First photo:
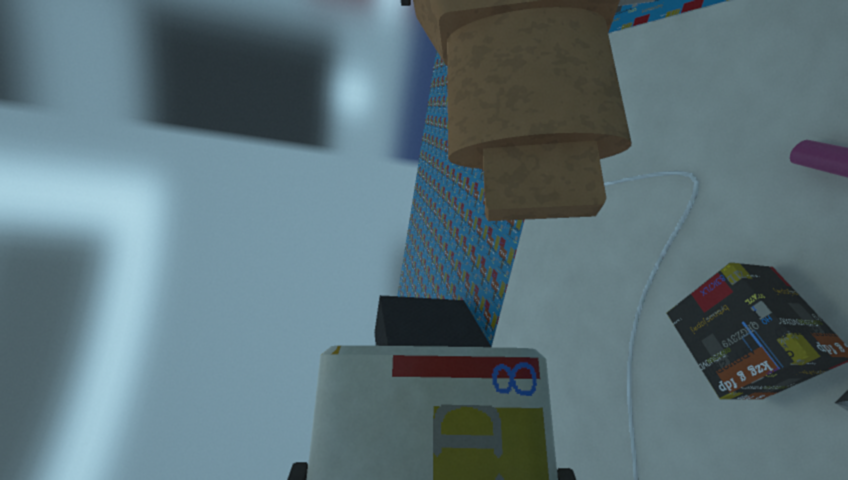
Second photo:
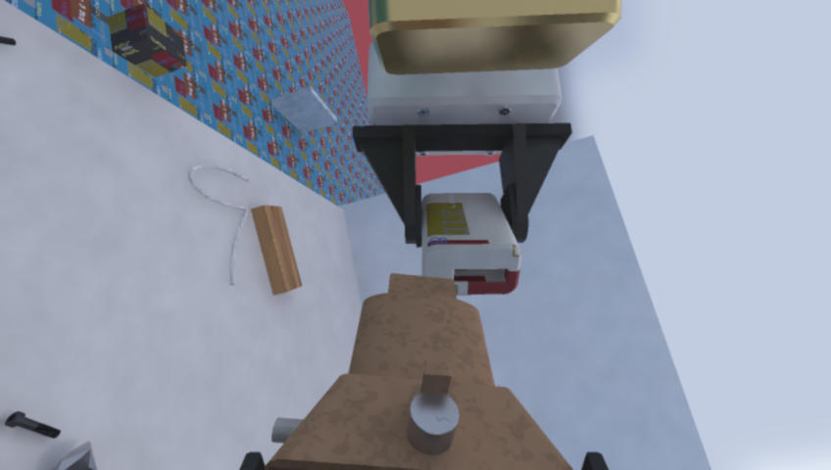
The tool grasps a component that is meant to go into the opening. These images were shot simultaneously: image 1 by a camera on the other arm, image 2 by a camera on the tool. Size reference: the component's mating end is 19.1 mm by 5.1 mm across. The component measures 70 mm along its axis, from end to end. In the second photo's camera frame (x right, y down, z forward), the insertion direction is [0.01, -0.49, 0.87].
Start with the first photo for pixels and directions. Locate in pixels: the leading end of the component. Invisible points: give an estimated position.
(543, 213)
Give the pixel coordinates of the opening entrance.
(413, 351)
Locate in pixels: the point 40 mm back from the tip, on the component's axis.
(524, 36)
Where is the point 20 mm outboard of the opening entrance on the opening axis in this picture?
(415, 248)
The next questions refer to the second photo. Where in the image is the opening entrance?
(480, 276)
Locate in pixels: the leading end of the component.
(421, 282)
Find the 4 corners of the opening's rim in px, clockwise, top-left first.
(454, 270), (508, 270), (506, 282), (453, 282)
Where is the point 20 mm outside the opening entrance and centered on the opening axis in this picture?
(489, 312)
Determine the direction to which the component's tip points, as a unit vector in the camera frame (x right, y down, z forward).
[0.01, -0.49, 0.87]
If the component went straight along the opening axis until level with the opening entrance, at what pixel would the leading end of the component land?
(420, 245)
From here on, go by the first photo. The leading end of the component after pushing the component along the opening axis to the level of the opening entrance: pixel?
(557, 347)
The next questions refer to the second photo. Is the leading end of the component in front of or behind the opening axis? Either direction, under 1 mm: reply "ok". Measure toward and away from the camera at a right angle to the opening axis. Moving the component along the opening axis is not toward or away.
in front
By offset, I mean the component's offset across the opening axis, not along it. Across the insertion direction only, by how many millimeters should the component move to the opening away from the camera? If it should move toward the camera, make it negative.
+17 mm
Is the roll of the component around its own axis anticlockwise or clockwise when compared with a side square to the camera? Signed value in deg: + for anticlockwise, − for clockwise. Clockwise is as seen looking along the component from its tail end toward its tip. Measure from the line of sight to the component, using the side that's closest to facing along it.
-7.4
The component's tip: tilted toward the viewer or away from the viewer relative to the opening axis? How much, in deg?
0.0°
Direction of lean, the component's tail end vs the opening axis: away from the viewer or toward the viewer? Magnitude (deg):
0.0°
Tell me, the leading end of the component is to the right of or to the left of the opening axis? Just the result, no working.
left
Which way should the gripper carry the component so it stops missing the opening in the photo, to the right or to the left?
It should carry it to the right.
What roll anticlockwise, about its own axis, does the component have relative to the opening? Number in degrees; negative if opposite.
-7.3
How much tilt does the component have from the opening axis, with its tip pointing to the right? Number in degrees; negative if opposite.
0.0
